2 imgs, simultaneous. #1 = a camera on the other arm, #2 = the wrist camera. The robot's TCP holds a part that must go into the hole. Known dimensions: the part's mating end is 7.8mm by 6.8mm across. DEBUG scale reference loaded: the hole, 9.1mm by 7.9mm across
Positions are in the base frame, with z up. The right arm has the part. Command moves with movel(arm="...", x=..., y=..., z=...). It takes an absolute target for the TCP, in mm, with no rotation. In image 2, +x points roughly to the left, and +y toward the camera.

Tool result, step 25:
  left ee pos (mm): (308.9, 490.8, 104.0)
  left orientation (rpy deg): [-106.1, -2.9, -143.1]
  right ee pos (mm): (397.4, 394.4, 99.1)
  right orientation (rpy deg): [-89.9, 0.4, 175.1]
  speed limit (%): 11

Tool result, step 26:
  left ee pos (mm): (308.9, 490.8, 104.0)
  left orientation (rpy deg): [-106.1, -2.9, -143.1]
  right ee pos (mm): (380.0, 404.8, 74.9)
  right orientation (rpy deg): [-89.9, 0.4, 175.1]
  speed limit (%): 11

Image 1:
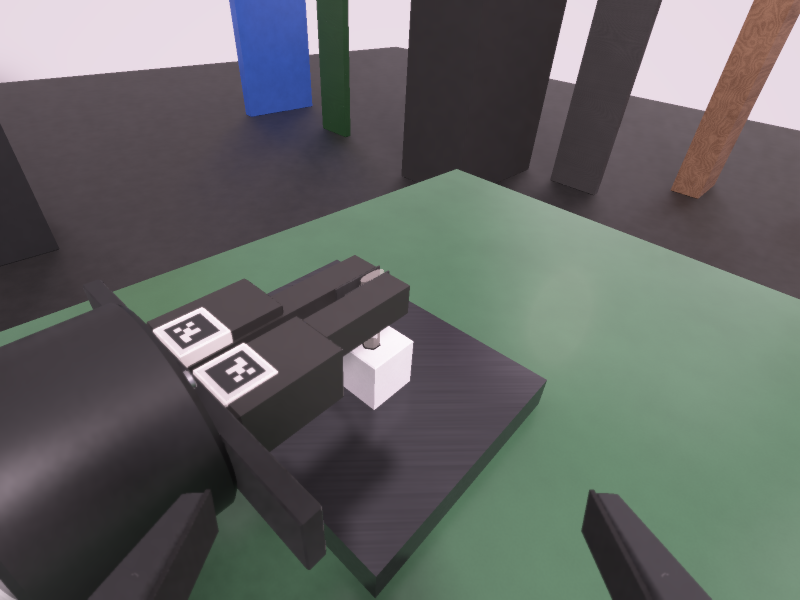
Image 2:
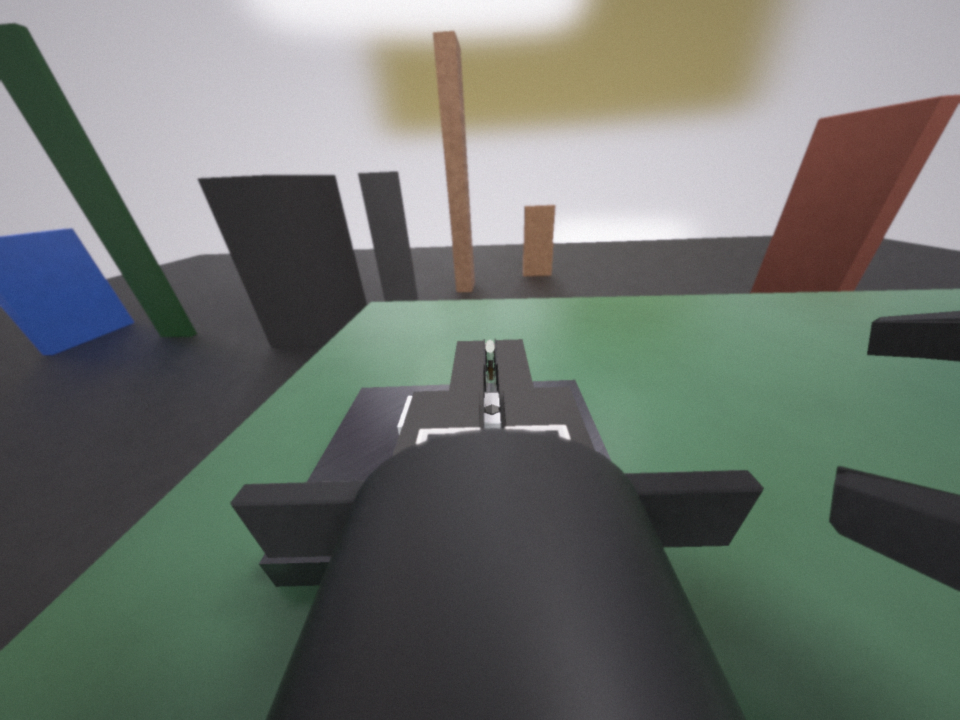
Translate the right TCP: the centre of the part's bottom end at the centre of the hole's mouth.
movel(arm="right", x=380.0, y=404.8, z=74.7)
